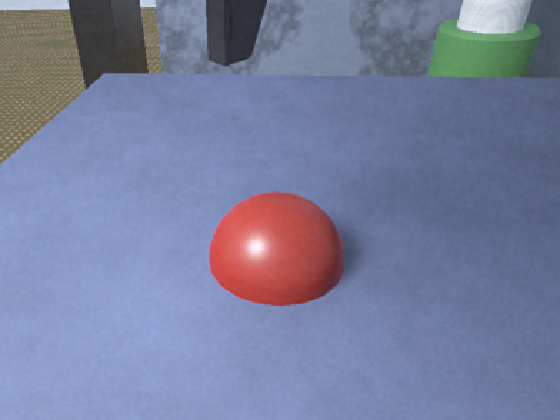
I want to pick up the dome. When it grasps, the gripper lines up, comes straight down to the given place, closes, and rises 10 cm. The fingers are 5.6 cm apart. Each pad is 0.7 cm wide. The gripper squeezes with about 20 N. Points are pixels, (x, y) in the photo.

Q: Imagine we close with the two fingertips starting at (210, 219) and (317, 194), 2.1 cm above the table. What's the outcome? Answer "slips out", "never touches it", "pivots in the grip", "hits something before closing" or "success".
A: slips out
